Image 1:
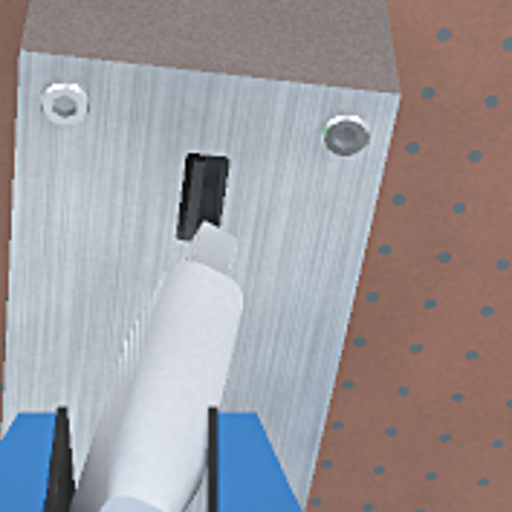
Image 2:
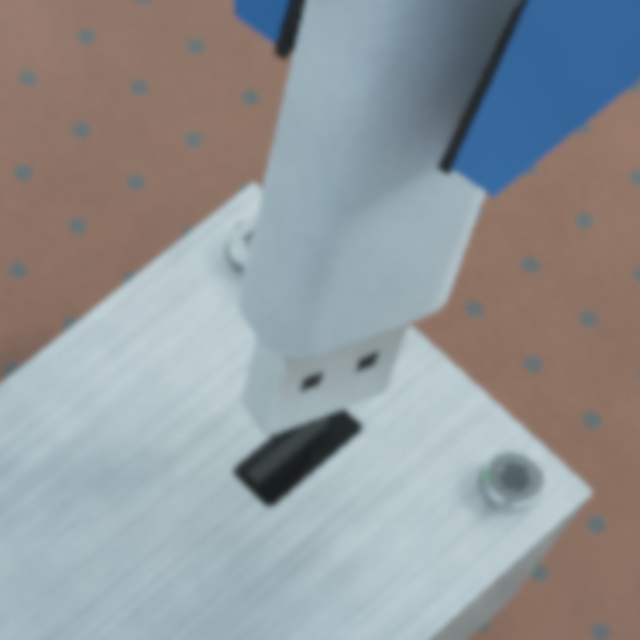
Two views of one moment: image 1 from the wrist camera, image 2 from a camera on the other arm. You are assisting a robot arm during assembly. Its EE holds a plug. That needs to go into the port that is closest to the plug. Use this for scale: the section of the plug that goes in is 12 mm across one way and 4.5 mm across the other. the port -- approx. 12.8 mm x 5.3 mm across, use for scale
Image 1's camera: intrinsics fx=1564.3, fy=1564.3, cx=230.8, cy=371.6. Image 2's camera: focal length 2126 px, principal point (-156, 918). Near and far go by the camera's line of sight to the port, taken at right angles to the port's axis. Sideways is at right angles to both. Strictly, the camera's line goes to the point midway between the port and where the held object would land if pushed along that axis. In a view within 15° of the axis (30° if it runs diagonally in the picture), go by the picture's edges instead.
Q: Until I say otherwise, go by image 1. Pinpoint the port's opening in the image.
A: (202, 199)

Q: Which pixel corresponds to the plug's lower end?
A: (198, 267)

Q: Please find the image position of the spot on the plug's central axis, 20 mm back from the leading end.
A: (170, 366)

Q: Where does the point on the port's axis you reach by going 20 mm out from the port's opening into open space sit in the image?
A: (199, 302)

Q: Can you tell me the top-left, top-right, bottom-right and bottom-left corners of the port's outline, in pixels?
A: (186, 152), (231, 157), (217, 244), (175, 239)

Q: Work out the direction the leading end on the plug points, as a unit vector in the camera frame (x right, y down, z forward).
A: [0.13, -0.58, 0.81]

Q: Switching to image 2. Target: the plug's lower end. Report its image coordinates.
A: (312, 397)

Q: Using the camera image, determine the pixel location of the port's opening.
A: (297, 449)

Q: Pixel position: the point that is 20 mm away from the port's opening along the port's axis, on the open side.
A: (357, 325)

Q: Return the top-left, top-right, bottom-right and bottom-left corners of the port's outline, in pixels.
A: (228, 471), (325, 389), (366, 428), (269, 510)

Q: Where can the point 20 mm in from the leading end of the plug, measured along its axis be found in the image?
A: (363, 226)

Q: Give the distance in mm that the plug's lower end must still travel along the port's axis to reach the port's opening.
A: 11 mm

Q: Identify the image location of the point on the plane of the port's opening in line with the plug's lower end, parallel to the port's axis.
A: (282, 461)

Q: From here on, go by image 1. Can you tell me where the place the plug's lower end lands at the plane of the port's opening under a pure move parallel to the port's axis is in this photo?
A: (200, 212)

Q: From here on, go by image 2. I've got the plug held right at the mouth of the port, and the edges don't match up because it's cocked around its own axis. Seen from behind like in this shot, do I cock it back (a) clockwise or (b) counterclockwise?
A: b

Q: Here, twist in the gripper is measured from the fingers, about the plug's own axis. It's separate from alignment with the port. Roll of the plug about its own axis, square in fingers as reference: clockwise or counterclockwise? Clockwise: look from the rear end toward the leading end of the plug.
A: Clockwise

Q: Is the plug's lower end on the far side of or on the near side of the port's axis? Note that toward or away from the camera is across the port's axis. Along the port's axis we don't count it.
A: Near side

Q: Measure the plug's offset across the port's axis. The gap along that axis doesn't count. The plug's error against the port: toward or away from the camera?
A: Toward

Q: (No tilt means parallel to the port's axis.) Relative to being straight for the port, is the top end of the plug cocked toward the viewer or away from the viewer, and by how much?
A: Away from the viewer, 7°

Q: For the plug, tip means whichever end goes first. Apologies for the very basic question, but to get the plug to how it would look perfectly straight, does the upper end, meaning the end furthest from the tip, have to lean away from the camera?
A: No

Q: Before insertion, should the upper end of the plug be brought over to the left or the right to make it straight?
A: right

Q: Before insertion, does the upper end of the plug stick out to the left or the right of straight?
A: left

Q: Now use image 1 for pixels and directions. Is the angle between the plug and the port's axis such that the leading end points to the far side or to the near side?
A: Far side

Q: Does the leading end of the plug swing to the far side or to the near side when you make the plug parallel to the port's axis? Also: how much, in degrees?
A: 5° to the near side
